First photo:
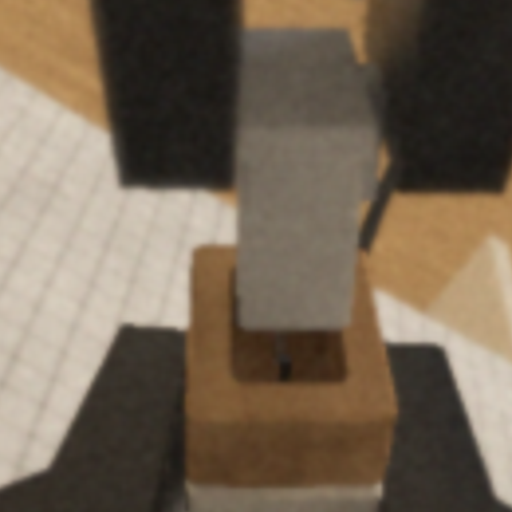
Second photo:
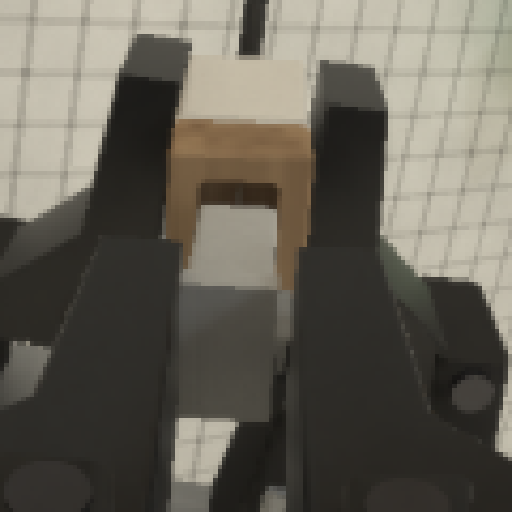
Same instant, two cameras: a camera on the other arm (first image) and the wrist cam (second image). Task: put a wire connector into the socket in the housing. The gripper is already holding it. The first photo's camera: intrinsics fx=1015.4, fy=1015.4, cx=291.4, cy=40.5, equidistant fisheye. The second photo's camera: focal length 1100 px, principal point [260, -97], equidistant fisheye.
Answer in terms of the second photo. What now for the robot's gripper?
It's lined up and straight, so guide it straight in.
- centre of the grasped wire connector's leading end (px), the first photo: [289, 274]
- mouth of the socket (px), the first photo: [285, 321]
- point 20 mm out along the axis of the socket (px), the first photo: [307, 49]
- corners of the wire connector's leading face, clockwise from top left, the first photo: [235, 224], [332, 224], [350, 331], [238, 332]
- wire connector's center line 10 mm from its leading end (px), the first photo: [295, 140]
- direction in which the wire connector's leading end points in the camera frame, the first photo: [-0.04, 0.91, 0.41]
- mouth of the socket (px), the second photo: [237, 239]
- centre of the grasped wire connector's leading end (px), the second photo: [235, 261]
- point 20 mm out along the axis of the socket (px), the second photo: [229, 375]
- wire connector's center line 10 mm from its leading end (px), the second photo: [229, 324]
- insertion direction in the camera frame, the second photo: [0.01, -0.24, 0.97]
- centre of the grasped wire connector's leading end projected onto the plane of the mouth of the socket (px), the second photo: [237, 238]
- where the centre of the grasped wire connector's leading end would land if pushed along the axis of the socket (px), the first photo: [285, 319]
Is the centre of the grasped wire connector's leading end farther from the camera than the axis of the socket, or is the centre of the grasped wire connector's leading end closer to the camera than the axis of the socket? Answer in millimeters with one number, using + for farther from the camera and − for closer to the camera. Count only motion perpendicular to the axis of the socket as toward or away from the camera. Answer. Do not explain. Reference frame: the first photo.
0.1
